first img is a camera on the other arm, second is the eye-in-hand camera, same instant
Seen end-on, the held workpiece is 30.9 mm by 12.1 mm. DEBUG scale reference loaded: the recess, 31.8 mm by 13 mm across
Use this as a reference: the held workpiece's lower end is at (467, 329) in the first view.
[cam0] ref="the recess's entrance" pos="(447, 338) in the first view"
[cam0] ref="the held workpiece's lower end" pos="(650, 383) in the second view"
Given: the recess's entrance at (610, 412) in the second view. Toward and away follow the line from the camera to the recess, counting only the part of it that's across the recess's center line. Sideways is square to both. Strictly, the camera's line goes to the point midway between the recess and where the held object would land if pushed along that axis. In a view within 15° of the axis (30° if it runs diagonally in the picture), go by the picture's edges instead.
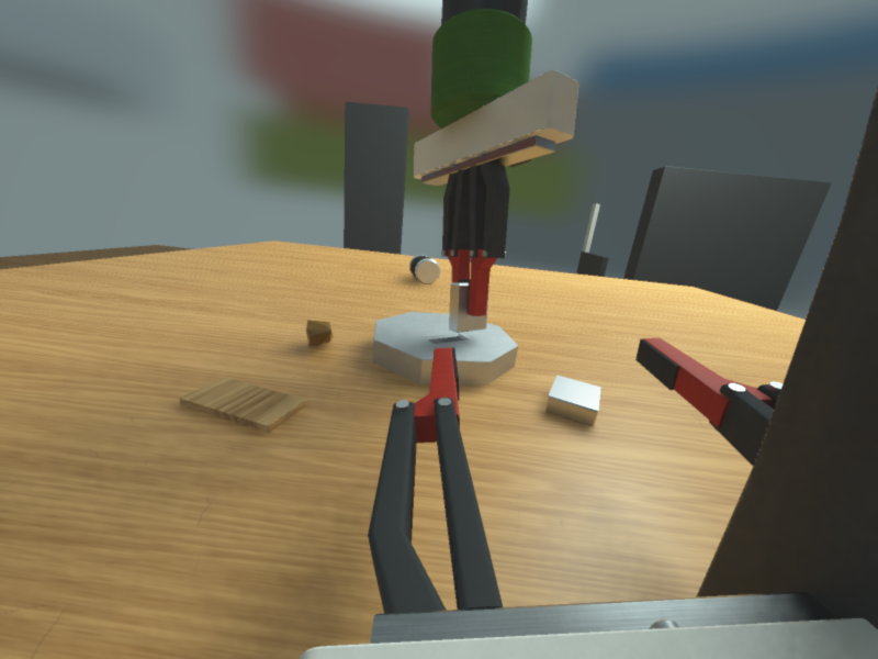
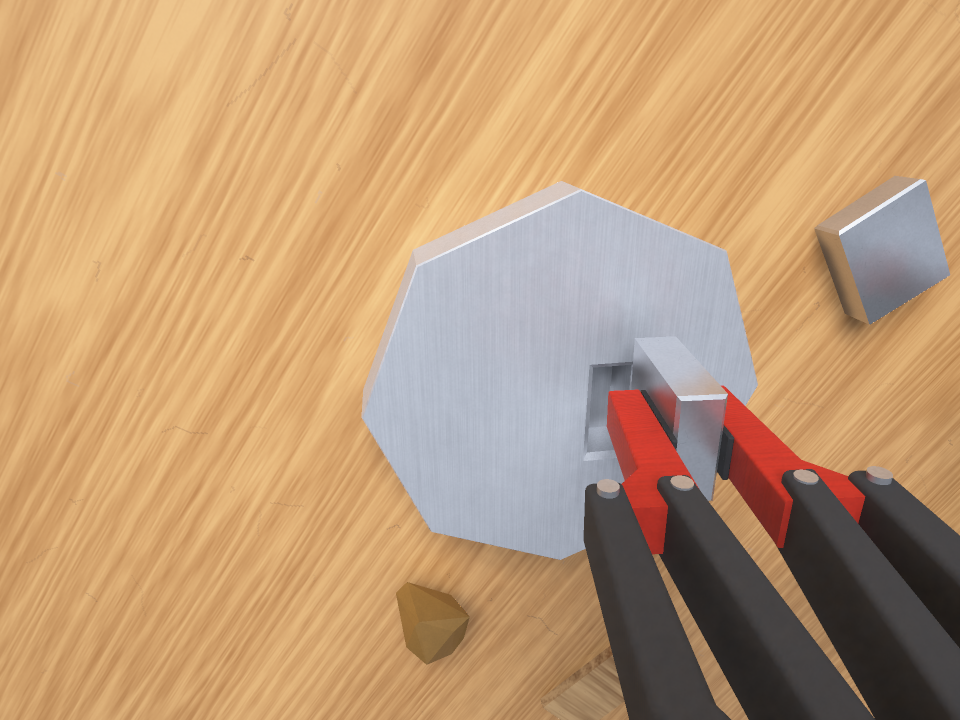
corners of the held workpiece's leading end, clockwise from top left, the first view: (450, 330), (477, 327), (484, 329), (457, 332)
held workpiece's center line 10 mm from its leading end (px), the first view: (468, 318)
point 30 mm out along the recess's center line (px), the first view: (451, 304)
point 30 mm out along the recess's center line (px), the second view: (648, 463)
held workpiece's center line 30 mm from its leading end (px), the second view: (683, 433)
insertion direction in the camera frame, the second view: [-0.15, -0.39, 0.91]
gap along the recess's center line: 9.1 mm
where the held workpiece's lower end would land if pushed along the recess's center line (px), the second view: (638, 370)
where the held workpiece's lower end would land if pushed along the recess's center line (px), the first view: (466, 339)
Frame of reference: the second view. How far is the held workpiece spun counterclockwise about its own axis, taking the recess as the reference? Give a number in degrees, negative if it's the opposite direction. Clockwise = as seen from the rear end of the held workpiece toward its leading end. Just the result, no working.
2
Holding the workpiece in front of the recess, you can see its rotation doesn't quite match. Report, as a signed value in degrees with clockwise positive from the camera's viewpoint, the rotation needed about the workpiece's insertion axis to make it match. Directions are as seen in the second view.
+2 degrees
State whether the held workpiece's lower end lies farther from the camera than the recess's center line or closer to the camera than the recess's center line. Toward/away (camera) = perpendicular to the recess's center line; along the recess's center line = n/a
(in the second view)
closer
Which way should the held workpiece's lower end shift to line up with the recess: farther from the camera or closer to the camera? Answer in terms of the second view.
farther
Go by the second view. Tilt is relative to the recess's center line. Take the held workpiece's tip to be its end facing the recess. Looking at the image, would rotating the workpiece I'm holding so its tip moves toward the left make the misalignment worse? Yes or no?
No
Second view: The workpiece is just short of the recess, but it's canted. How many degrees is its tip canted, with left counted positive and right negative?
-6°
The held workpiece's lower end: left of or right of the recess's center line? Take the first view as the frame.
right
